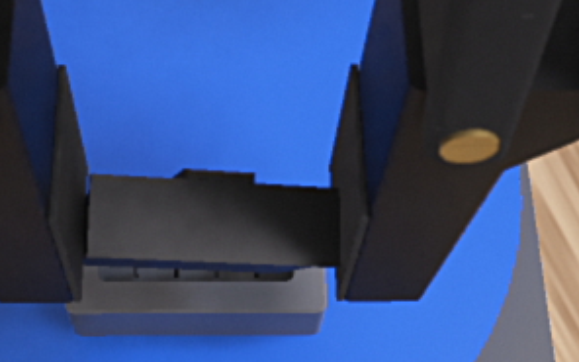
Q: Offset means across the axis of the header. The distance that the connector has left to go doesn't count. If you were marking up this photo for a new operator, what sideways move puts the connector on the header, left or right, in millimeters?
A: Right, 2 mm
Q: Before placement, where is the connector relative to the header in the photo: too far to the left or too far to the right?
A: It's too far to the left.
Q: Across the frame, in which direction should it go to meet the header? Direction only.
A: right
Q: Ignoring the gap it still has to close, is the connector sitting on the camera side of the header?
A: Yes
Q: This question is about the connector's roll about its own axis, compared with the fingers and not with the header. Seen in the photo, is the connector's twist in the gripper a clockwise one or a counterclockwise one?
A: It's a clockwise twist.
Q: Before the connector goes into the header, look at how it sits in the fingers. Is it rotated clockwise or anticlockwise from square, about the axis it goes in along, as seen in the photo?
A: It's rotated clockwise from square.
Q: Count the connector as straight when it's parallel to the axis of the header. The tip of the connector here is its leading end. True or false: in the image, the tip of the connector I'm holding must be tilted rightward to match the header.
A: True
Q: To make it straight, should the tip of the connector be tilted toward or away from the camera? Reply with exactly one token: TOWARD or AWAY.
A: TOWARD
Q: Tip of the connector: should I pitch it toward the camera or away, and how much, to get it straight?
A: Toward, 19.8°
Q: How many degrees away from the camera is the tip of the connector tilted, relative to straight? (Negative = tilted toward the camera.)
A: 19.8°
